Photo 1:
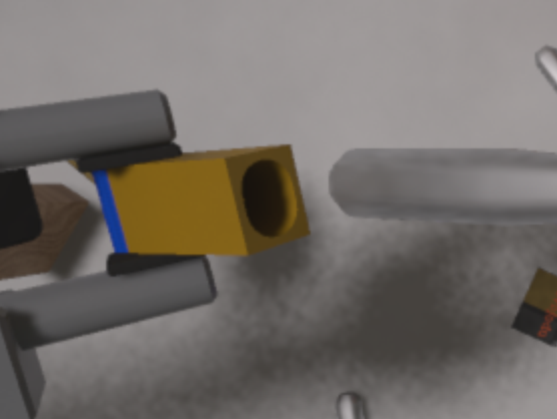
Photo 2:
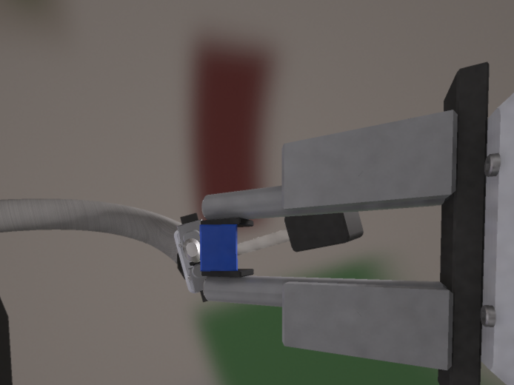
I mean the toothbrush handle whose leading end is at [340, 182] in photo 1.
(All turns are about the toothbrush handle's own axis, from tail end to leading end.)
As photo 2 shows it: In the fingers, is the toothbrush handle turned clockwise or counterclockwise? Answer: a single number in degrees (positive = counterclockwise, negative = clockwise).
0

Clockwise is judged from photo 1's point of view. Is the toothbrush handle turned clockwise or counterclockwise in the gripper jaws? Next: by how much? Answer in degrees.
0°

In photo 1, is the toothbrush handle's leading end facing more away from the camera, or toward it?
away
